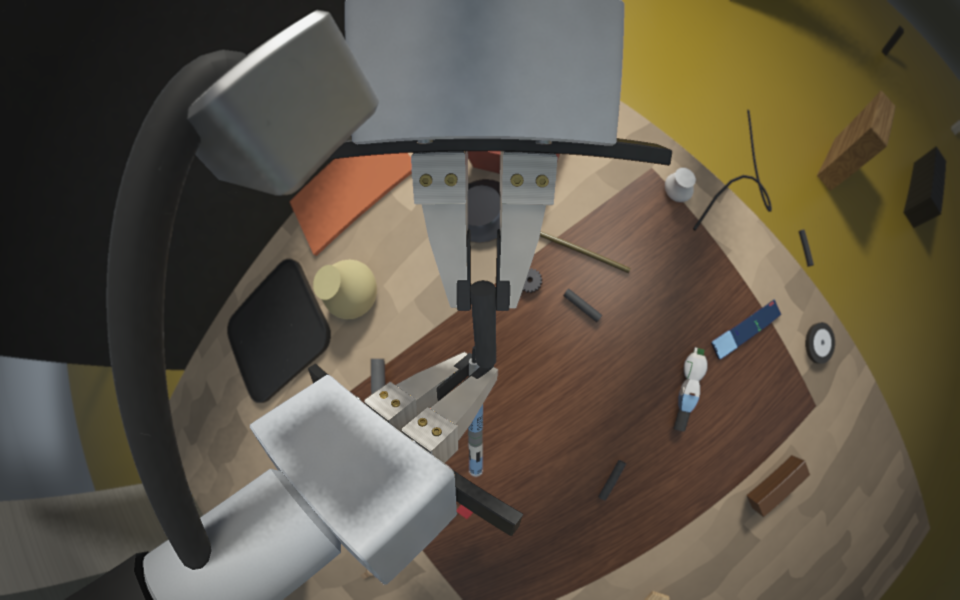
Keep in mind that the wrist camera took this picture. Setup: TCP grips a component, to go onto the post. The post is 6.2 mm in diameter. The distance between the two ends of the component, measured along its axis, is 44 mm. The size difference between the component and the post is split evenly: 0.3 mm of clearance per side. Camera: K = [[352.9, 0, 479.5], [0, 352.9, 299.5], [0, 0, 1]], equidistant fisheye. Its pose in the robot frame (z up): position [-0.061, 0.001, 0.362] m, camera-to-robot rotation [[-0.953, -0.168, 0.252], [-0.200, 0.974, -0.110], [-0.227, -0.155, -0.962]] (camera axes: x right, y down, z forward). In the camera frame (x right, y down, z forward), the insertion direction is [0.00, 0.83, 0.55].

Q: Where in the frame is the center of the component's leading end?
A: [486, 360]
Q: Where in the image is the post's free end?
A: [474, 347]
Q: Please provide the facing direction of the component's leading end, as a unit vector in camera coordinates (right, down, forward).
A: [0.04, 0.75, 0.66]
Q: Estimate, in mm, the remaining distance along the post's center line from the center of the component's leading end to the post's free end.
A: 1.3 mm
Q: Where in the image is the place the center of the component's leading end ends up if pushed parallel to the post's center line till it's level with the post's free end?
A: [486, 362]
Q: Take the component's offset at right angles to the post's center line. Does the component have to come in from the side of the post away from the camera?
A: No
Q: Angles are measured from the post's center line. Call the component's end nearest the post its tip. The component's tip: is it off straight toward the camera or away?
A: Away, by 8°.
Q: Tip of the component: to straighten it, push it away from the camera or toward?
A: Toward
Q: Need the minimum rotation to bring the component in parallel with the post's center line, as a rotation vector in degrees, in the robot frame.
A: [8, 0, 0]
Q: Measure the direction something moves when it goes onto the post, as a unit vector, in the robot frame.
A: [0.00, 0.75, -0.66]
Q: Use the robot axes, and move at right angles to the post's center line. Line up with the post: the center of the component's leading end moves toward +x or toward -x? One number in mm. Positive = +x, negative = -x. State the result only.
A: 8.7
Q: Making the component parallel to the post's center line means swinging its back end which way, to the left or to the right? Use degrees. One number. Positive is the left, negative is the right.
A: -2
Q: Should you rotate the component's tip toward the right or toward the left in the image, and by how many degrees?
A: Toward the left, 2°
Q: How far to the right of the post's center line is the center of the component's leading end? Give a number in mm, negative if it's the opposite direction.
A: 5.8
